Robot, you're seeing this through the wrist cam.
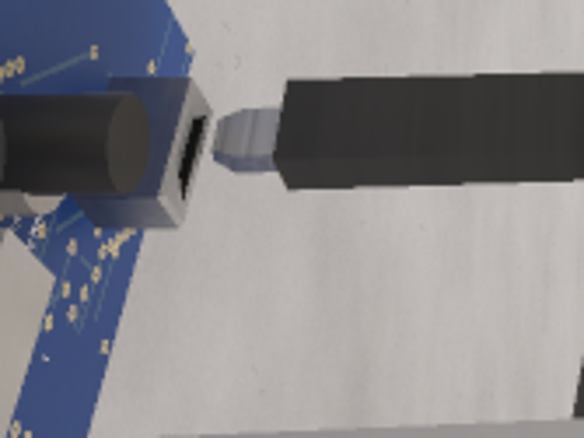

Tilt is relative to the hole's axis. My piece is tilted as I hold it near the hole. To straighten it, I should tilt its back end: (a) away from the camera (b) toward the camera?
b
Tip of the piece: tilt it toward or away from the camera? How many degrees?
Away, 2°
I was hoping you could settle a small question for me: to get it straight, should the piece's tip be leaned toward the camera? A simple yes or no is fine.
No
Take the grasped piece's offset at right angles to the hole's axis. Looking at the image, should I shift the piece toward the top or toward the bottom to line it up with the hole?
Shift it toward the bottom of the image.
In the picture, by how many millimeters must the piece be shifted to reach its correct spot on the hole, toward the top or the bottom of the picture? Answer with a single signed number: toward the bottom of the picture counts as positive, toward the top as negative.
+1.2 mm
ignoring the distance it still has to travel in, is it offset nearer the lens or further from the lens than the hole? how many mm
further from the lens, 4.6 mm
